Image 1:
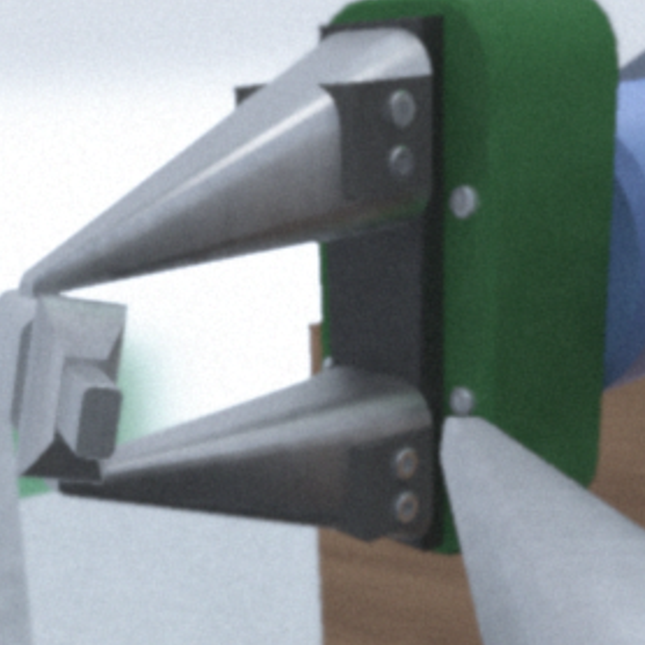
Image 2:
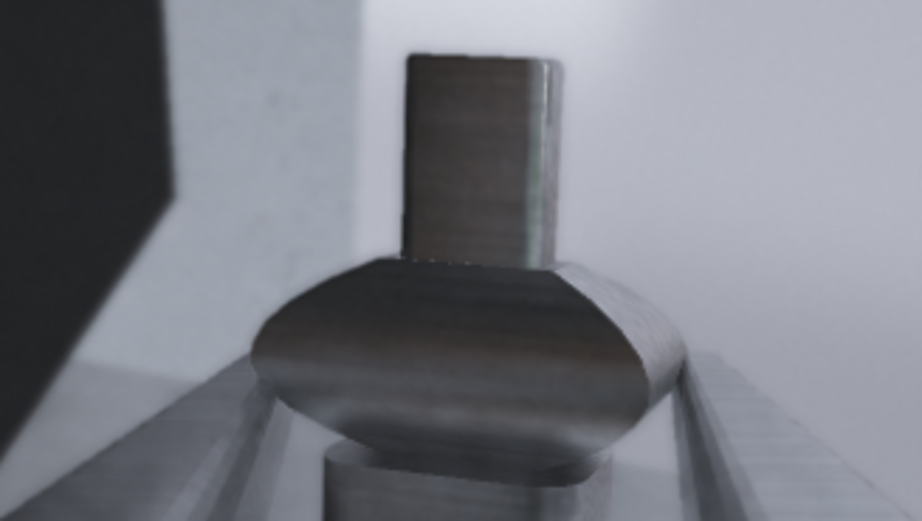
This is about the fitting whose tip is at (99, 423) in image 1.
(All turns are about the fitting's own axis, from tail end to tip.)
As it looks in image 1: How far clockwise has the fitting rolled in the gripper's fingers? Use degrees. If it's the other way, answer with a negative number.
15

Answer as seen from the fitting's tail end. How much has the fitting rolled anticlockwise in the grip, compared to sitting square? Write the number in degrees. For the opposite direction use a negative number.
15

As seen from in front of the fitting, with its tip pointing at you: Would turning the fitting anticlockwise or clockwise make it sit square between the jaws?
Anticlockwise
